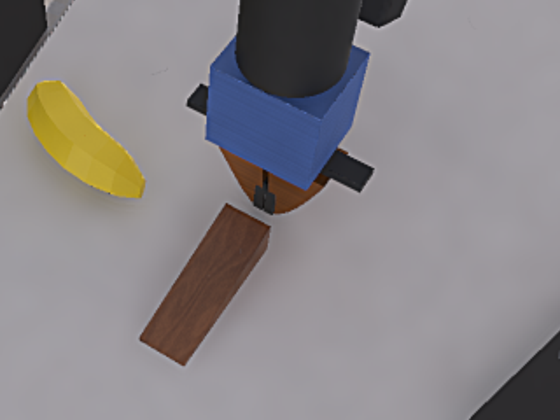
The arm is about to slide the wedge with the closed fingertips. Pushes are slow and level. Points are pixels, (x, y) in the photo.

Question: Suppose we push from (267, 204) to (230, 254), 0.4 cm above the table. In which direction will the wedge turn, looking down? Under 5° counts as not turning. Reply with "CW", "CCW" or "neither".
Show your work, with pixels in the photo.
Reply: In the photo, it goes mostly down.
The center of mass is at (216, 271).
The push's line passes through the center of mass.
Pushing down, through the center of mass, slides it with almost no turn.
Answer: neither
